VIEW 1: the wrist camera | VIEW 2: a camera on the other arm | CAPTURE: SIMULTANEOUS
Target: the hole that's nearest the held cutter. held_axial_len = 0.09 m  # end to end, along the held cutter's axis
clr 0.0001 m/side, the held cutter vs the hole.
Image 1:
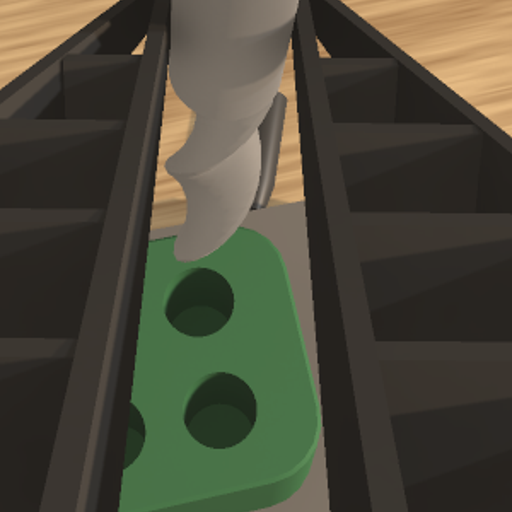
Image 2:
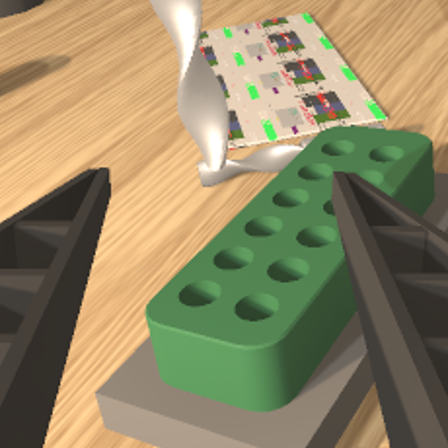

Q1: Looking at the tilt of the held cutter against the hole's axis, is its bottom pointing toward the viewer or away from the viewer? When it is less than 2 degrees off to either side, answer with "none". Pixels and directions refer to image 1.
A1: none
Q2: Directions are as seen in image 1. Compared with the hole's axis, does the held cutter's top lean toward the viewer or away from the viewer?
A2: toward
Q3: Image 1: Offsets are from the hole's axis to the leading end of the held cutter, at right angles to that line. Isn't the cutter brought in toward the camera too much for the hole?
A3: Yes
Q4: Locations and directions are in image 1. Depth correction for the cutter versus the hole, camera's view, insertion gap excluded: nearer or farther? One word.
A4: farther
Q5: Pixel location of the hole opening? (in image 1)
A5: [198, 301]
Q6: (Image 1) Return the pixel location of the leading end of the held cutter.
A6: [204, 227]
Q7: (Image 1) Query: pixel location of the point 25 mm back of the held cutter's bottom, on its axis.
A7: [213, 160]
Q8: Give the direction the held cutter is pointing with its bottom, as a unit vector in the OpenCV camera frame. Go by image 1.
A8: [-0.09, 0.53, 0.85]
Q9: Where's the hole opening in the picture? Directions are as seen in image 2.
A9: [256, 306]
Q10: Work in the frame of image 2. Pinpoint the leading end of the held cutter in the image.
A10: [215, 159]
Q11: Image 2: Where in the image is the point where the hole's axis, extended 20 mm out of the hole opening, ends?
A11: [247, 249]
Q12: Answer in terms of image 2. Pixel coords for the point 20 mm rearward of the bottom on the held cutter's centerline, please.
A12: [198, 92]
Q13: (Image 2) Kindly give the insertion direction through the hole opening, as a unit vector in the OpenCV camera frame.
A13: [0.14, 0.88, 0.46]
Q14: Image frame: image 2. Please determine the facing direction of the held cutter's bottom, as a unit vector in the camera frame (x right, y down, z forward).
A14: [0.20, 0.85, 0.48]
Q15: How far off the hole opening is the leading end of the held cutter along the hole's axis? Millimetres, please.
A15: 48.2 mm
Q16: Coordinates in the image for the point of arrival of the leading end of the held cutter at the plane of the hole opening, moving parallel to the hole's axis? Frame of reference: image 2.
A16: [240, 304]
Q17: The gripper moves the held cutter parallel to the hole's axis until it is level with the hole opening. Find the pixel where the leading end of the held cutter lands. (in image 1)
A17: [207, 327]
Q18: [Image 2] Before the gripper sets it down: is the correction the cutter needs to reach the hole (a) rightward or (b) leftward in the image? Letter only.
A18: a
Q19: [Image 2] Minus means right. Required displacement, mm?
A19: -4.5 mm
